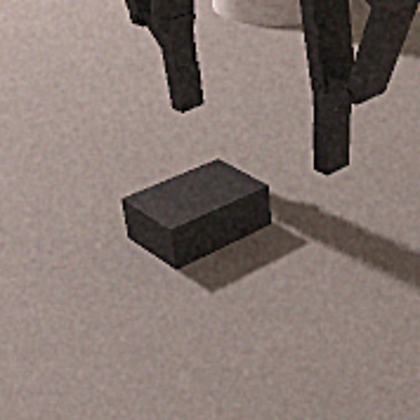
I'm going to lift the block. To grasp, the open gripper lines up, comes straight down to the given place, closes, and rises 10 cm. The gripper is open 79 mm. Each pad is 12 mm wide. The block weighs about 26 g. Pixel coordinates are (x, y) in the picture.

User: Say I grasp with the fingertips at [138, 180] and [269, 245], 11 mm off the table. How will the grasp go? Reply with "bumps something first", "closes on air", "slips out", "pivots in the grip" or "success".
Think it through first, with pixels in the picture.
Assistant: Way in: clear.
The fingers overlap it by 7 mm from their tips.
Width at the pads: 33 mm
Once gripped, the pads press on it head-on.
Weight: about 26 g
Center of mass: [198, 211], 2 mm horizontally from the middle of where it's gripped
The pads can hold that.
Answer: success
